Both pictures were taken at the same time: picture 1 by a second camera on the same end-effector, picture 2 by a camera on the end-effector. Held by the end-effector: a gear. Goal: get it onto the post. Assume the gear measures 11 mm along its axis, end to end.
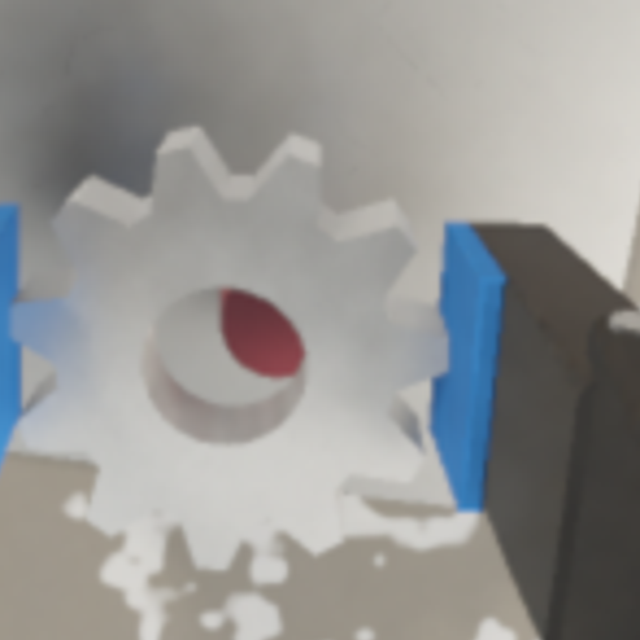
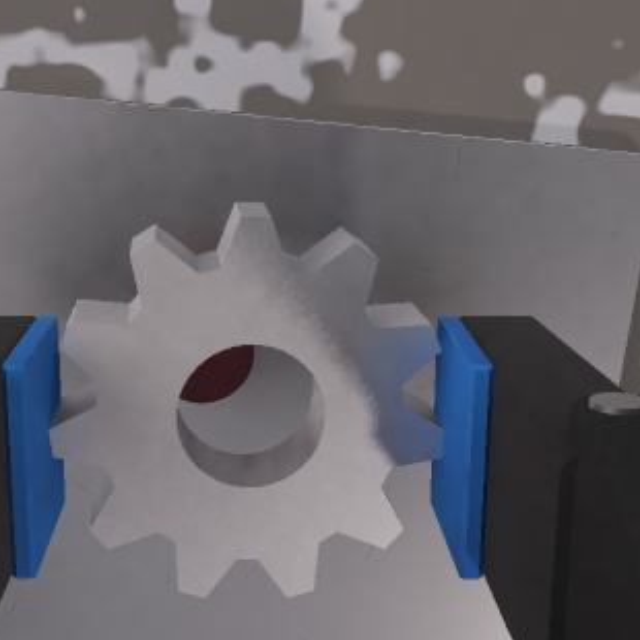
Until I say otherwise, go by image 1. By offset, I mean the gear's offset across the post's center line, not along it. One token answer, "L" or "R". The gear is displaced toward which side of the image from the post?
L

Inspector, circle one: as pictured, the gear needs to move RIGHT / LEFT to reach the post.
Right

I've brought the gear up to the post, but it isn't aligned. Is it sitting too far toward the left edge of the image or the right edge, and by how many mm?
The left edge, 5.1 mm

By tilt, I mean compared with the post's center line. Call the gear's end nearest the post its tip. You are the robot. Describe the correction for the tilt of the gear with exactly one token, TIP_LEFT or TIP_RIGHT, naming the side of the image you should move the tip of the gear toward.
TIP_LEFT

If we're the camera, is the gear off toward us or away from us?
toward us
